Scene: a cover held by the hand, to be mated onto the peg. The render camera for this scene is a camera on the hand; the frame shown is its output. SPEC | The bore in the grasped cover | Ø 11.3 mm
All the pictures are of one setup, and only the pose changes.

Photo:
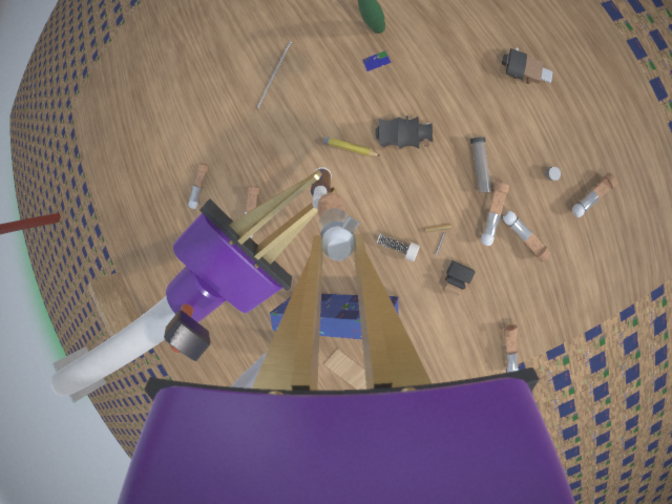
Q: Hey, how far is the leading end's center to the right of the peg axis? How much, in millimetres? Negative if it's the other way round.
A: 9.4
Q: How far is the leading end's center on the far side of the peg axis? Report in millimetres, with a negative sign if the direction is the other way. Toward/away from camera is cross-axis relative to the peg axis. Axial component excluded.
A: 0.2
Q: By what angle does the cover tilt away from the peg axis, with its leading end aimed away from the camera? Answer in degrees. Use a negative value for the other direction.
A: 10
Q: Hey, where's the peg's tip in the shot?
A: (319, 203)
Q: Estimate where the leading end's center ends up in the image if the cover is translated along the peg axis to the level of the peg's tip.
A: (331, 204)

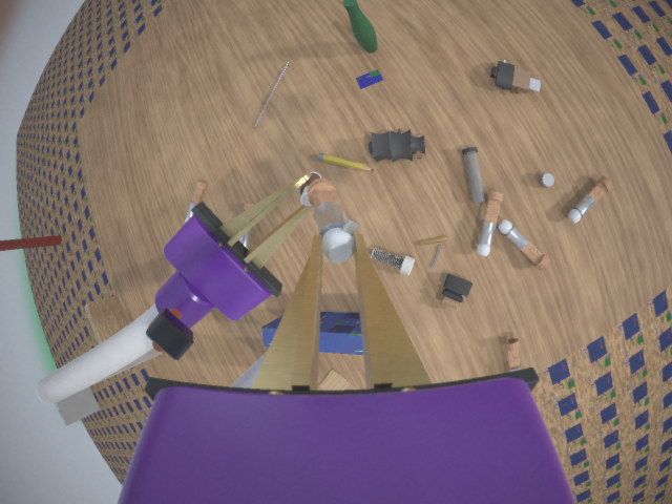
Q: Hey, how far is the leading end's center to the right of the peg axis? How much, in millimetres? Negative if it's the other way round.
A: 8.6
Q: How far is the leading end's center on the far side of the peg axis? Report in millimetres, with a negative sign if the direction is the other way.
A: -10.5
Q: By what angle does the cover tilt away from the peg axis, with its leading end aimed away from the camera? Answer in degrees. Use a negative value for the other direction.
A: -5
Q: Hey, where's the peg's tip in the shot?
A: (307, 200)
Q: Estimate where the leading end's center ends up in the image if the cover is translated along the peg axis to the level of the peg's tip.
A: (321, 189)

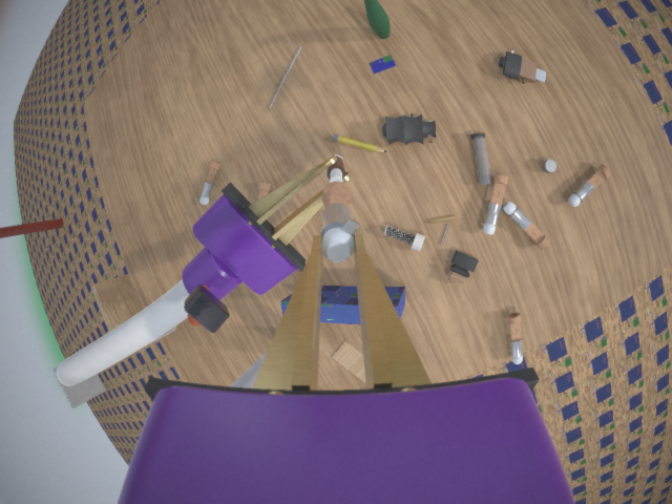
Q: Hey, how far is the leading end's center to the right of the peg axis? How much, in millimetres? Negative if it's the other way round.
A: 0.0
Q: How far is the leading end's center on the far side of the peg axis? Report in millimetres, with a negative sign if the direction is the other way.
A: 0.0
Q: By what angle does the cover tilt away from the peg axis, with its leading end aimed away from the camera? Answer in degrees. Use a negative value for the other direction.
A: 0
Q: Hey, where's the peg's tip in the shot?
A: (336, 182)
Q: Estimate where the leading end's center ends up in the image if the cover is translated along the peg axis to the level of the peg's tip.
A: (336, 182)

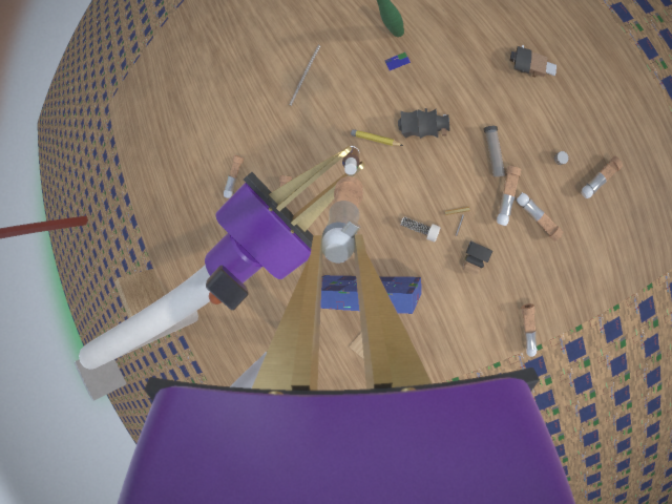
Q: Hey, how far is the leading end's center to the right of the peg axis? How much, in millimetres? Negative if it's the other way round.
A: 0.1
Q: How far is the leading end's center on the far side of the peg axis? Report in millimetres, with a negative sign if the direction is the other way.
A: 1.5
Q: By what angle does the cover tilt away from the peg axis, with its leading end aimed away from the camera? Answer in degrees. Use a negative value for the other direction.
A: -3
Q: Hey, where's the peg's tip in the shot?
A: (350, 169)
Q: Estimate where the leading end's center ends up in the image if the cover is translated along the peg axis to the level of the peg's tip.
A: (350, 171)

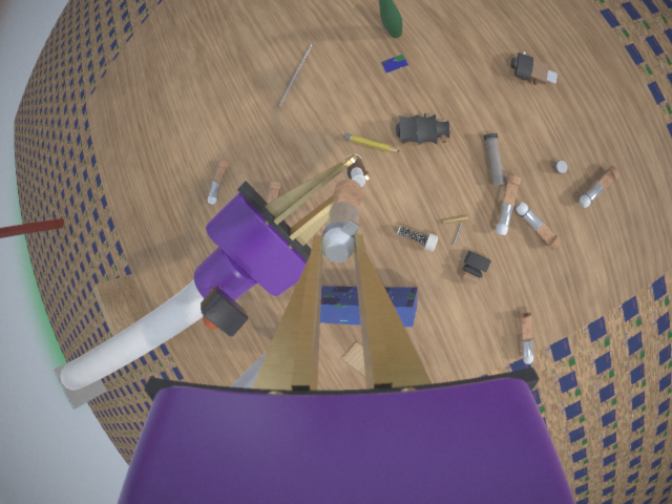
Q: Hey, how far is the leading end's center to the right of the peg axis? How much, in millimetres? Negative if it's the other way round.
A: -9.6
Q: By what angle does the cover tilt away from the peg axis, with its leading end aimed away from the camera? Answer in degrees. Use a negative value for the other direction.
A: 0
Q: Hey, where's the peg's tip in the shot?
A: (358, 181)
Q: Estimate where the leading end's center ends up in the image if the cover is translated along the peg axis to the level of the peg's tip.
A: (347, 181)

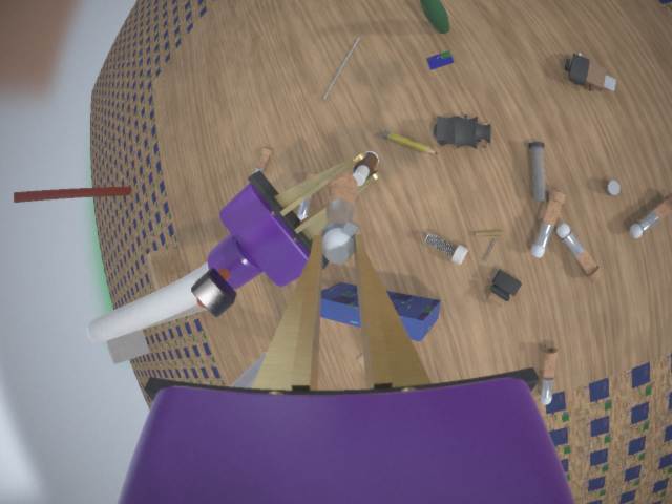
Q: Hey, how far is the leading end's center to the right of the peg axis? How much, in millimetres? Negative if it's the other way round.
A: -8.0
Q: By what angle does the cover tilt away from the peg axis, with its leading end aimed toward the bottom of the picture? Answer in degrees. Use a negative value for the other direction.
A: -5
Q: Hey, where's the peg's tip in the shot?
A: (357, 180)
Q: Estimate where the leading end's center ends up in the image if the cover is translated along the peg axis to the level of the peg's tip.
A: (347, 179)
